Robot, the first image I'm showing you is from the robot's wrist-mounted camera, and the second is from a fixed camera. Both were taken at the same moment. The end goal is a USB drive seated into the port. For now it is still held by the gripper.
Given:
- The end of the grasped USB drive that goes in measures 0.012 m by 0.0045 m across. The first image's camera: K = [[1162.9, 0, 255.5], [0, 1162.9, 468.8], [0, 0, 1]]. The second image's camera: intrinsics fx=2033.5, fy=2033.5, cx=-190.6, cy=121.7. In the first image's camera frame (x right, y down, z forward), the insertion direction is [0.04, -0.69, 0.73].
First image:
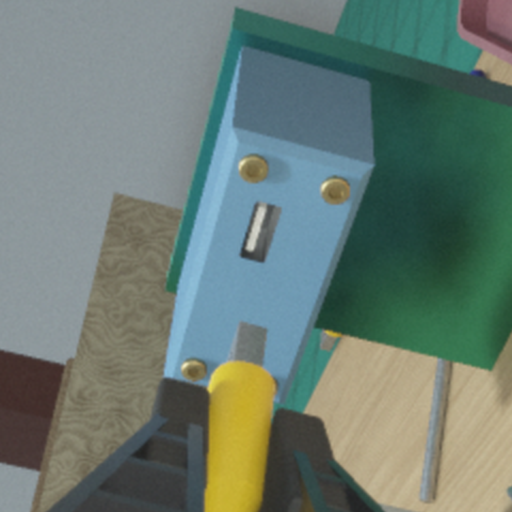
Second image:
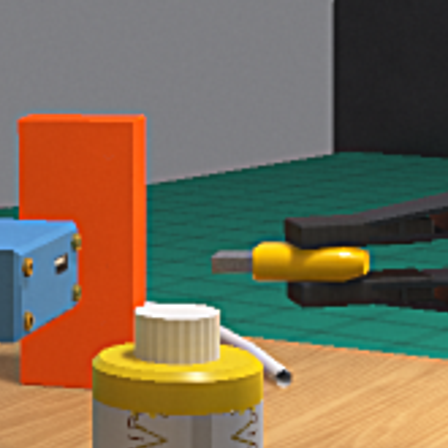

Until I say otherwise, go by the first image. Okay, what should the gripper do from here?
Swing the USB drive's back end 2° to the right, pivoting on its leading end. Move the USB drive 1.1 mm to the right and 5.9 mm further from the camera. Then push it straight in.

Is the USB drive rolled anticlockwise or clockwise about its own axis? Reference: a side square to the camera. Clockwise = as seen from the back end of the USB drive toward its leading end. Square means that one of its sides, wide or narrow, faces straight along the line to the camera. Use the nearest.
clockwise
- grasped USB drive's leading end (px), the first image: (243, 353)
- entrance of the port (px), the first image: (260, 232)
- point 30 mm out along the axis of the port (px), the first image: (252, 329)
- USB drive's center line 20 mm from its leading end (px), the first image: (230, 439)
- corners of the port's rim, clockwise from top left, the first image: (255, 200), (282, 207), (264, 263), (238, 257)
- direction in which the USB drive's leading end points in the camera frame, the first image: [0.09, -0.68, 0.73]
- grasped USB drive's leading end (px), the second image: (215, 261)
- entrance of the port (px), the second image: (61, 264)
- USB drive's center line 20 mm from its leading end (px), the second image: (285, 262)
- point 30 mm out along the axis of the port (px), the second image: (162, 269)
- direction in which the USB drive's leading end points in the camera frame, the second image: [-0.91, 0.02, 0.41]
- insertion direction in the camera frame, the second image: [-0.91, -0.02, 0.40]
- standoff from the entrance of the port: 44.3 mm
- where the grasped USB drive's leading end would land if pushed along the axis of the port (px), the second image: (66, 254)
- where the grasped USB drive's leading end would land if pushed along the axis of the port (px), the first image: (256, 204)
